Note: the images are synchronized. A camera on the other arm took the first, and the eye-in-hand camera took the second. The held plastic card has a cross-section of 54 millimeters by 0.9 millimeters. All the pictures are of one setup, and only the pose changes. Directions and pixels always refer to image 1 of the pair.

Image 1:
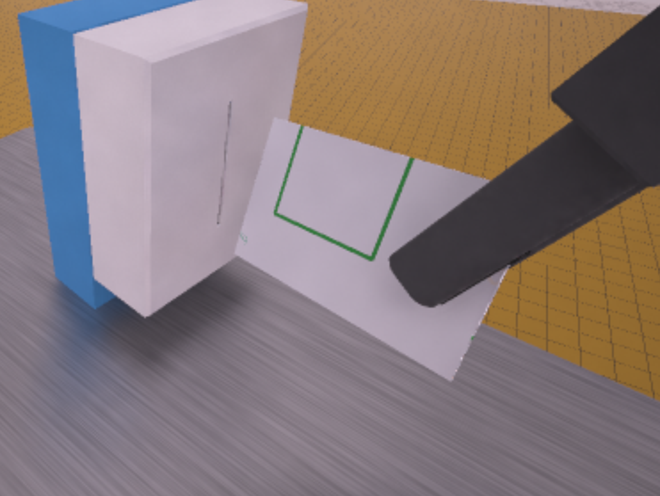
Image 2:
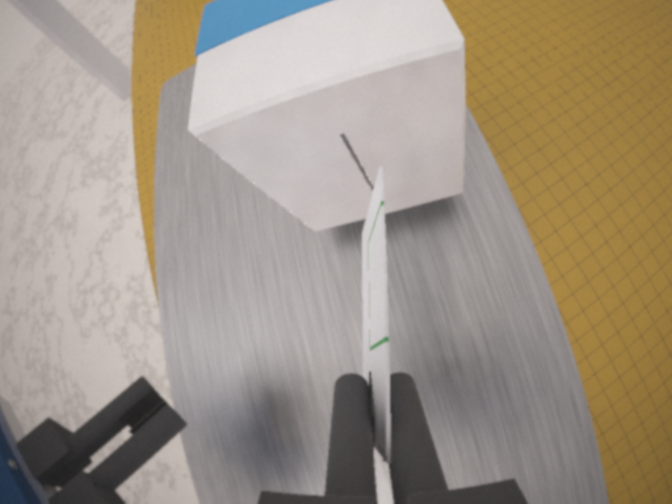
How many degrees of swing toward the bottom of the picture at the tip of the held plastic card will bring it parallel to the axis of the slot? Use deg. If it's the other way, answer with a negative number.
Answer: -1
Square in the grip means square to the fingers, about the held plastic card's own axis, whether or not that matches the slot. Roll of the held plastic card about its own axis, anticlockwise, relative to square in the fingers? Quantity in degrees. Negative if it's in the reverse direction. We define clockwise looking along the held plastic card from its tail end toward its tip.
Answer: -5
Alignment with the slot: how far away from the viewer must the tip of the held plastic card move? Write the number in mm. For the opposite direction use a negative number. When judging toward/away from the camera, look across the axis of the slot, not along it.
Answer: -1.7
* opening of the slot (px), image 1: (224, 168)

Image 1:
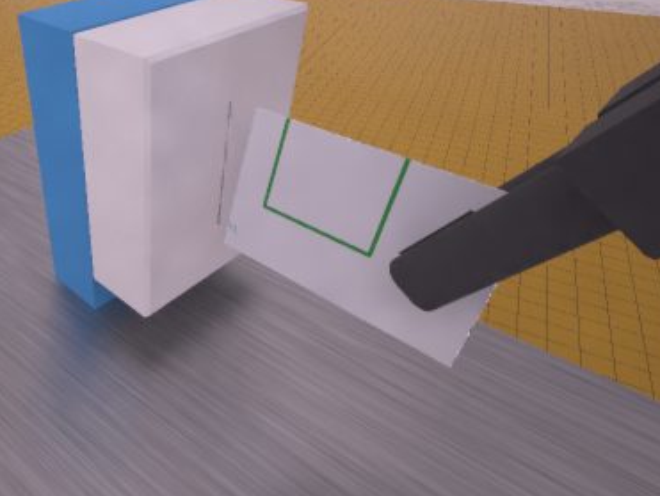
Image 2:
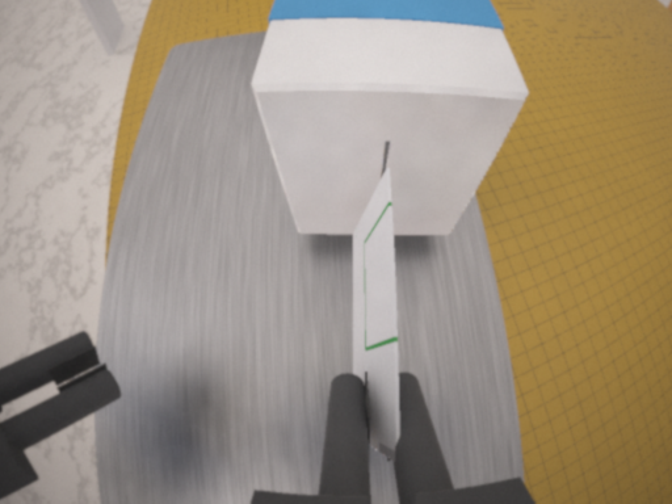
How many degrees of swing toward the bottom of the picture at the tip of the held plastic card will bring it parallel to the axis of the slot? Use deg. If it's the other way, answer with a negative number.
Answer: -1
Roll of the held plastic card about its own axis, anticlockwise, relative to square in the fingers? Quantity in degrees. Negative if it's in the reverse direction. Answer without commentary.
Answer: -11
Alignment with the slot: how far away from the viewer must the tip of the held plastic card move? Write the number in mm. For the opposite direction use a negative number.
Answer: 6.1
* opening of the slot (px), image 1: (224, 168)

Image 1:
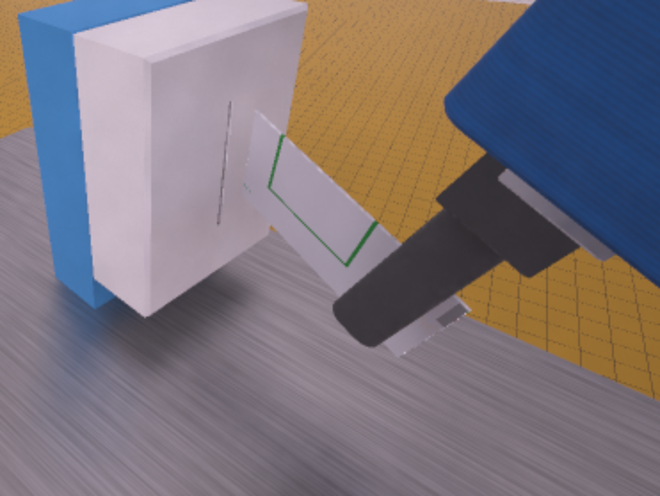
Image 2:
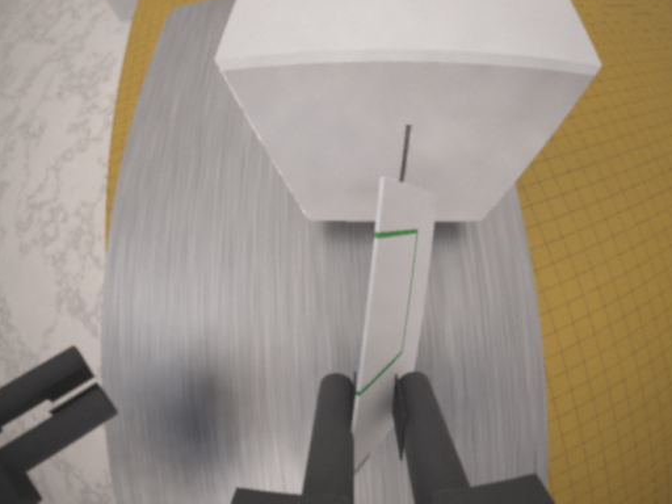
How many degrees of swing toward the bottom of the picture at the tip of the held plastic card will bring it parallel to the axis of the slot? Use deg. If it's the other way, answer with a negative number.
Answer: 19
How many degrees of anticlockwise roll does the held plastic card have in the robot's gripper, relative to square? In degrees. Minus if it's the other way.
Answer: 26
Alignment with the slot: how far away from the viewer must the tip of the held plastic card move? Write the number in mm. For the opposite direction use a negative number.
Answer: 1.4
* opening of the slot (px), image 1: (224, 168)

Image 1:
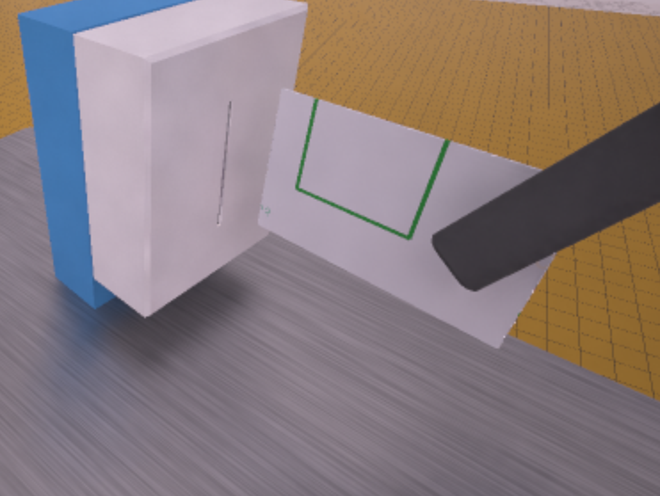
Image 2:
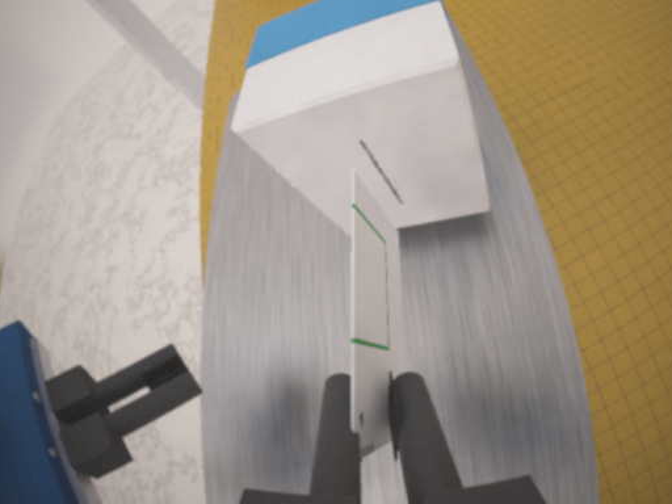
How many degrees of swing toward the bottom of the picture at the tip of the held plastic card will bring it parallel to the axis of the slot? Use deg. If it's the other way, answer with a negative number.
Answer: 0
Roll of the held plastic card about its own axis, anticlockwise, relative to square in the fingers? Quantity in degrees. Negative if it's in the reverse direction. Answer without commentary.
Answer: 21
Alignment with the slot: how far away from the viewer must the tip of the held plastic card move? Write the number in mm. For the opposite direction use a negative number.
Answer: 5.5
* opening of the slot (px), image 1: (224, 168)

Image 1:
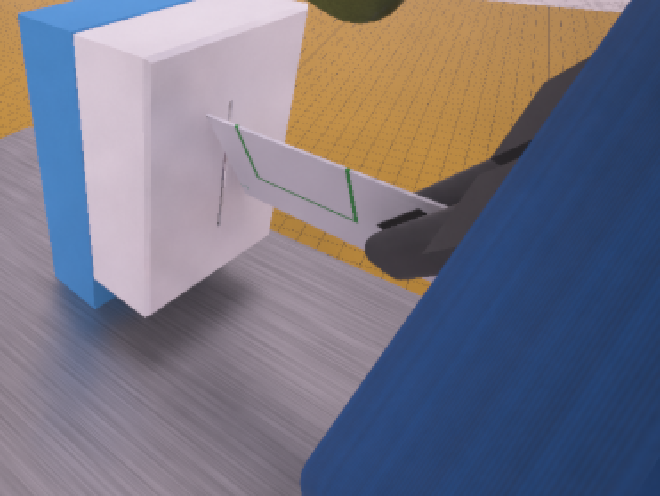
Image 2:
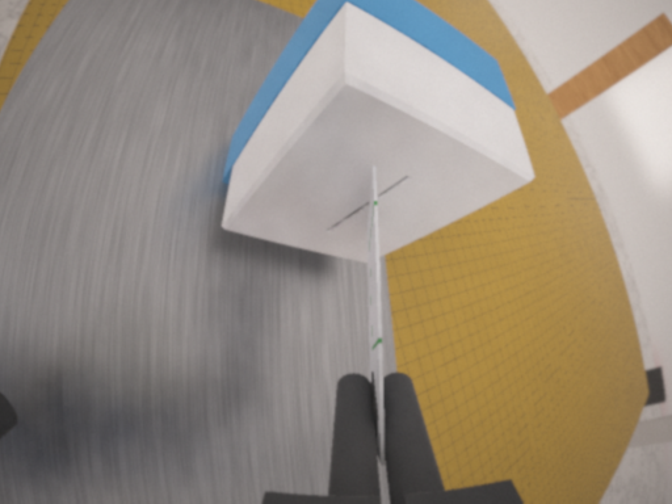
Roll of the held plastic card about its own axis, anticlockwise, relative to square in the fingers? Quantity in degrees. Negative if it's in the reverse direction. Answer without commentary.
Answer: 0
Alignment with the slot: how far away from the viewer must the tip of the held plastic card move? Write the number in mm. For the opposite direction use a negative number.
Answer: 2.6
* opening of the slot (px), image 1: (224, 168)

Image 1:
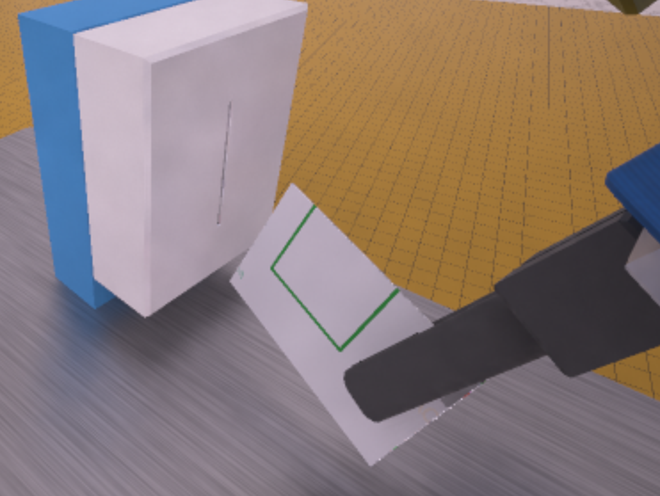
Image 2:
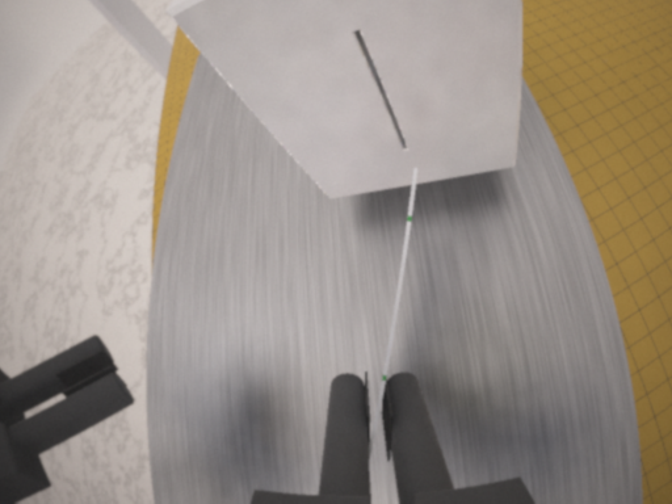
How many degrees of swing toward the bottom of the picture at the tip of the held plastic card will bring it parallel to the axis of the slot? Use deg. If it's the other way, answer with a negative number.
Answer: 19
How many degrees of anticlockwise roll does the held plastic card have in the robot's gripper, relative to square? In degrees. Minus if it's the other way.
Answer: 8
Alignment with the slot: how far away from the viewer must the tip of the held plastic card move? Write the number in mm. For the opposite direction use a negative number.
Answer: -15.7
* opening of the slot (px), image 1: (224, 168)
